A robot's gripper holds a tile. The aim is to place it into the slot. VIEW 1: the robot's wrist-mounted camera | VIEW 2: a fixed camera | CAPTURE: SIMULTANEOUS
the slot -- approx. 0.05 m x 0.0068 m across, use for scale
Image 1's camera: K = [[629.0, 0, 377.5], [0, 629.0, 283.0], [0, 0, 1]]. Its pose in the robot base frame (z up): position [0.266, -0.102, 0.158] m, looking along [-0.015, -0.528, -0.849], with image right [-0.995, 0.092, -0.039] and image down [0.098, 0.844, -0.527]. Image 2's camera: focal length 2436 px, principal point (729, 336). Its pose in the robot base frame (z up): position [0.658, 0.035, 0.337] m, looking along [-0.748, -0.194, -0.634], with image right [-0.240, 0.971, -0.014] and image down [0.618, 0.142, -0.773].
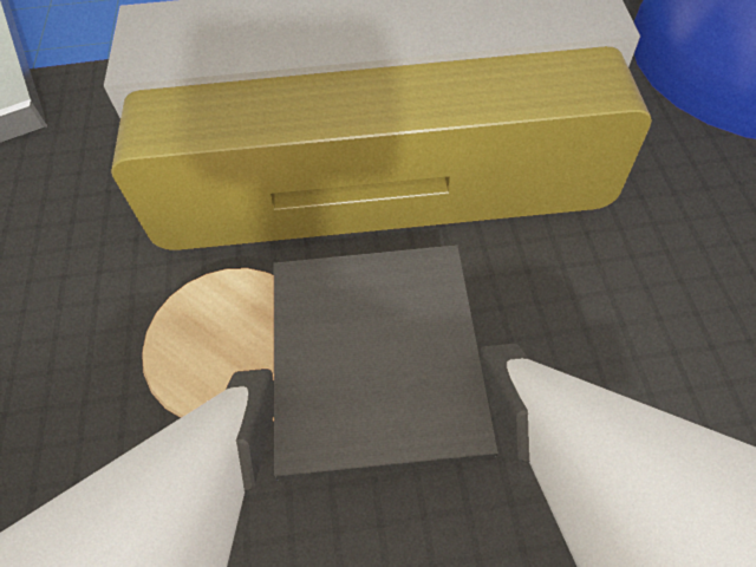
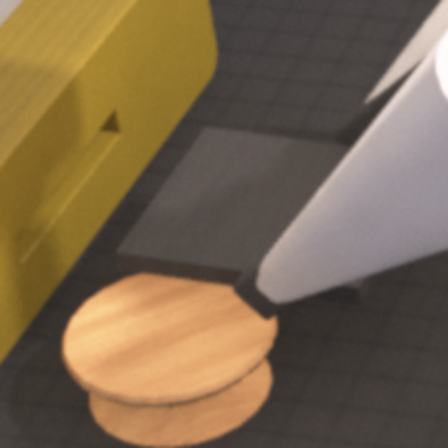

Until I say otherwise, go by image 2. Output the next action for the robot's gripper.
It's lined up and straight, so guide it straight in.
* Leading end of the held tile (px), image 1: (366, 258)
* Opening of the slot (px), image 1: (360, 193)
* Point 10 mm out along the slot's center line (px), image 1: (363, 221)
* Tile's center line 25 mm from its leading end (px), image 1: (374, 343)
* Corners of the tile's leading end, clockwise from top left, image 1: (273, 262), (457, 244), (456, 254), (276, 272)
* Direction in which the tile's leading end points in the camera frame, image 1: [-0.09, -0.84, 0.53]
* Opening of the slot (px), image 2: (70, 183)
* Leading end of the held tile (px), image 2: (163, 196)
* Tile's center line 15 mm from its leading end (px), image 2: (226, 205)
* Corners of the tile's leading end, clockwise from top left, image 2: (205, 127), (208, 144), (118, 269), (114, 252)
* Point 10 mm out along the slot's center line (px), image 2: (111, 189)
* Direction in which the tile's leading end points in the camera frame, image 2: [-0.97, -0.14, 0.20]
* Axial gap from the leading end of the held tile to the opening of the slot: 0.023 m
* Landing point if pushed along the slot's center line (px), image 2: (69, 183)
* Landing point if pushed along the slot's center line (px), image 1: (359, 192)
